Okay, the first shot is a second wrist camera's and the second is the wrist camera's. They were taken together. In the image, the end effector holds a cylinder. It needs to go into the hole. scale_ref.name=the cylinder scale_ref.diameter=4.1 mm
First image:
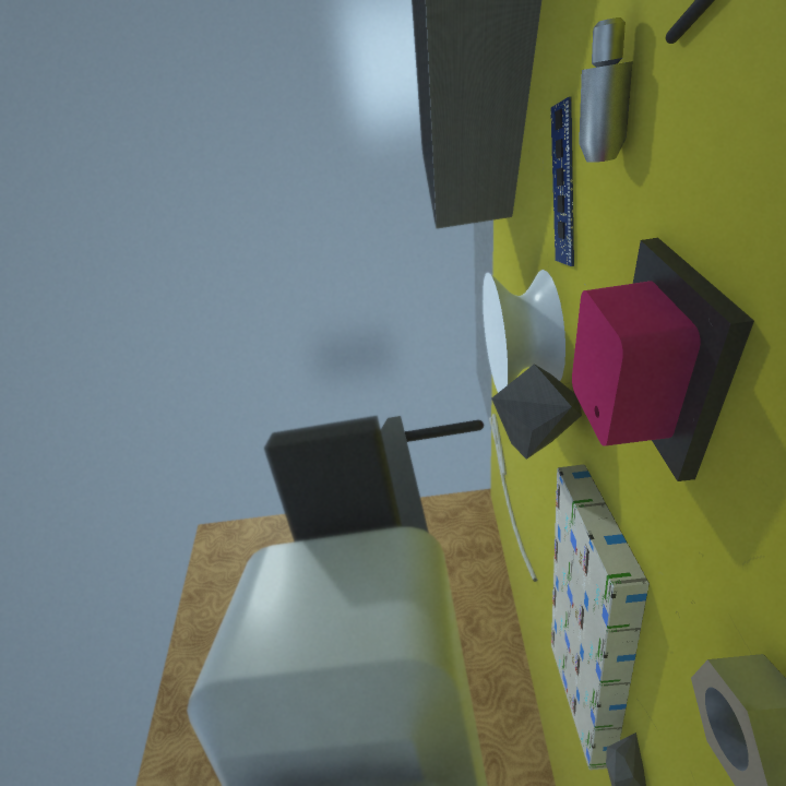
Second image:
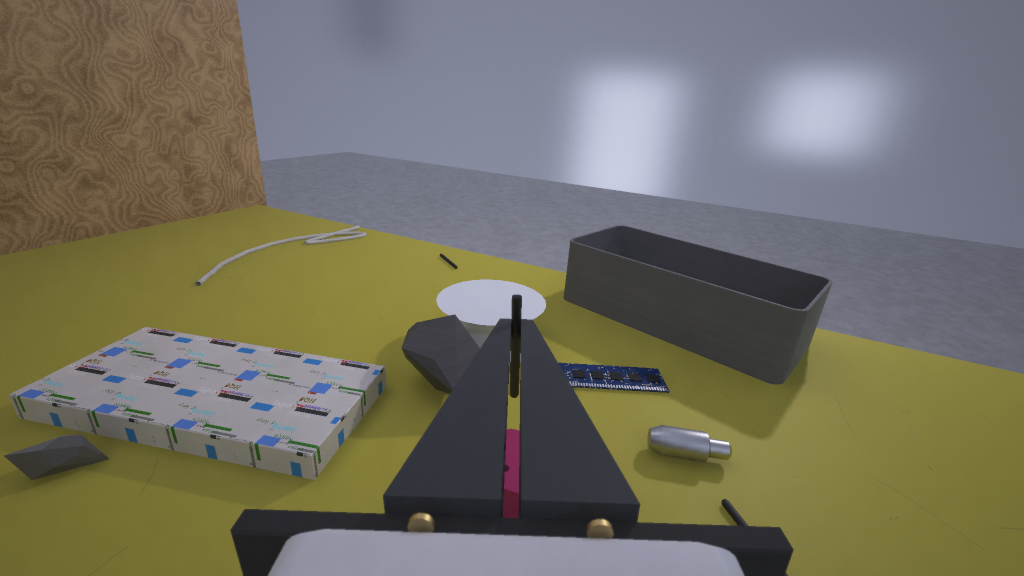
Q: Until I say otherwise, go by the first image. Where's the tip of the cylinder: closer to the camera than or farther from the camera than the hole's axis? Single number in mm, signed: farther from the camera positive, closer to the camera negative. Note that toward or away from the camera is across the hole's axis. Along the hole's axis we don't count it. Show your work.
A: The first image: leading end at (483, 424), hole at (596, 411)
The second image: leading end at (514, 397), hole at (504, 468)
Let g be the gap along the axis, d the offset away from the first image's camera, and s the offset downward in the first image
s ≈ -0.8 mm
In the first image it looks 39.5 mm out along the axis: 0.95 g + 0.32 d = 39.5
In the second image it looks 1.9 mm across the axis (right is positive): -0.46 d - 0.89 s = 1.9
Solving: g = 42.4 mm, d = -2.6 mm
Final answer: -2.6
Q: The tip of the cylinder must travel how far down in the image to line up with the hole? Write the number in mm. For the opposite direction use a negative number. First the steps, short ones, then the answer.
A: Leading end at (483, 424), hole at (596, 411)
Gap along the axis ≈ 42.5 mm
Pushed straight in, it lands at (598, 409)
Its miss has a component of 2.3 px up in the image
Scale that way ≈ 2.7 px/mm
Offset = 2.3 / 2.7 = 0.9 mm
Final answer: 0.9
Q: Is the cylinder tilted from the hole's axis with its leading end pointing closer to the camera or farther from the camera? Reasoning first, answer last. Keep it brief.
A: If it were straight, the cylinder would be seen about 84° from end-on
It's seen about 85° from end-on
Its back end leans 85 - 84 = 1° farther from the camera, so its leading end points closer to the camera
Final answer: Closer
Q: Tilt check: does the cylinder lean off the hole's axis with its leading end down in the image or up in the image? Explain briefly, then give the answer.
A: Leading end at (483, 424)
20 mm back along its center line: (430, 432)
If it were straight, that would be at (430, 431)
The difference has a component of 1.5 px down in the image
At about 2.66 px/mm, that's 1.5 / 2.66 = 0.6 mm
Its back end leans asin(0.6 / 20) = 2° that way, so its leading end points up in the image
Final answer: Up
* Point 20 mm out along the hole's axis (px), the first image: (543, 418)
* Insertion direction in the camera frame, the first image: [0.99, -0.13, -0.06]
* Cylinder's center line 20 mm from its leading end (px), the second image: (515, 357)
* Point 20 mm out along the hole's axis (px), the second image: (506, 434)
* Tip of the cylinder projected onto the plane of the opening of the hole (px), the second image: (508, 471)
